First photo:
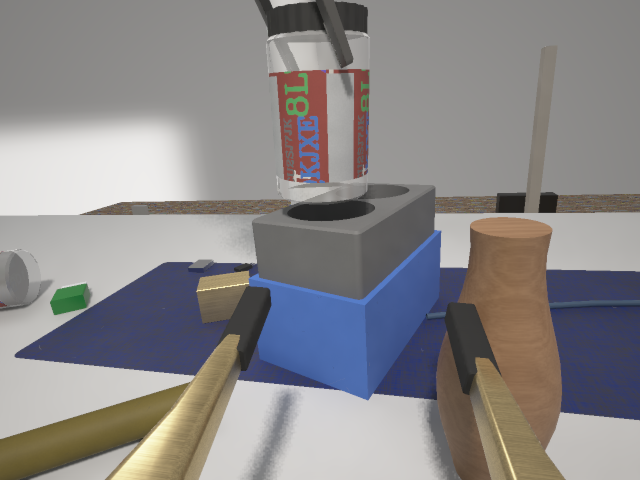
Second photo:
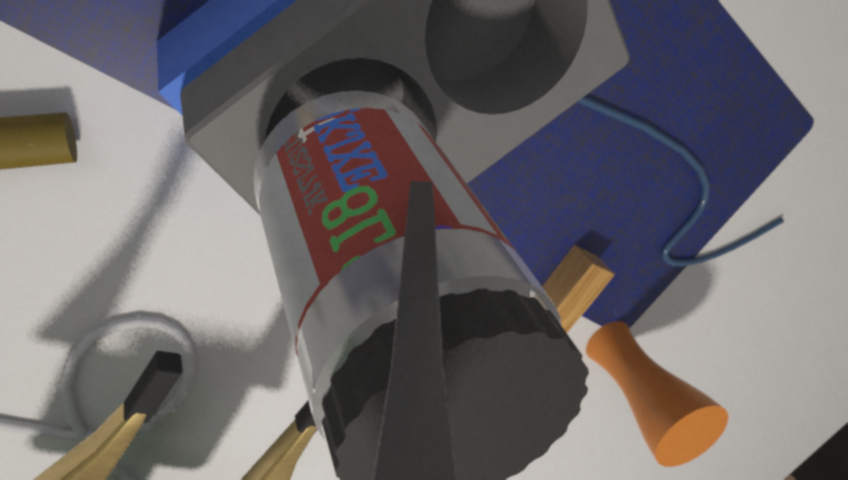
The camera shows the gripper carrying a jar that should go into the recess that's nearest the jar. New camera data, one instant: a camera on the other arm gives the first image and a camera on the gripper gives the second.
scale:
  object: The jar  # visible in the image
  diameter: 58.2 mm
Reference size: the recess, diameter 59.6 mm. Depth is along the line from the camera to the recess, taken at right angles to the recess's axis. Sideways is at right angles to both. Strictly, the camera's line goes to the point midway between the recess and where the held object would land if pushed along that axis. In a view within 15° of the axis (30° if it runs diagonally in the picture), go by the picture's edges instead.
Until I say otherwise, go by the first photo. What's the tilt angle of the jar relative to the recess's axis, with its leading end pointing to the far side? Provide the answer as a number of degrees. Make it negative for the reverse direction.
4.6
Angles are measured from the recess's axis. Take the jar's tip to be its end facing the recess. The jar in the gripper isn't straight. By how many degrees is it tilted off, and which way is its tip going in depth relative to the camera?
4.6°, tip away from the camera
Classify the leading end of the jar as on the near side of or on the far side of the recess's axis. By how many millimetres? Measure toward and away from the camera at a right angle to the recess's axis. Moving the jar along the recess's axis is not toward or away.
5 mm to the near side
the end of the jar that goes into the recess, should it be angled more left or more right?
right
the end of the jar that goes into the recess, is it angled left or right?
left
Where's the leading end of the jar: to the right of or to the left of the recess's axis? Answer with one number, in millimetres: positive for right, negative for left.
-5
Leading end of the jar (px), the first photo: x=322, y=192
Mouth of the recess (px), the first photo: x=330, y=209
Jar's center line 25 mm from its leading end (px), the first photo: x=321, y=153
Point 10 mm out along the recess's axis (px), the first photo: x=329, y=194
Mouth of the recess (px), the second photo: x=354, y=146
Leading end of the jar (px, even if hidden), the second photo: x=345, y=173
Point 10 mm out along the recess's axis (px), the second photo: x=362, y=158
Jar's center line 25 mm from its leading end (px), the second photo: x=366, y=217
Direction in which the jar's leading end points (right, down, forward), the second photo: [-0.34, -0.59, 0.73]
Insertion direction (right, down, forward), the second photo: [-0.34, -0.52, 0.78]
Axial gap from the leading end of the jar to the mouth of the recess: 13 mm
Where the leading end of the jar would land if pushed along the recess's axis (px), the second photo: x=336, y=156
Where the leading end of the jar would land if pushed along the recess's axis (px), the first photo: x=324, y=211
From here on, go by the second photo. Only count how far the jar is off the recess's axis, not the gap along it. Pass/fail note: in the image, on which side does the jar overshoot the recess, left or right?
Left
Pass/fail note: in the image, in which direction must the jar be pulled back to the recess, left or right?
Right
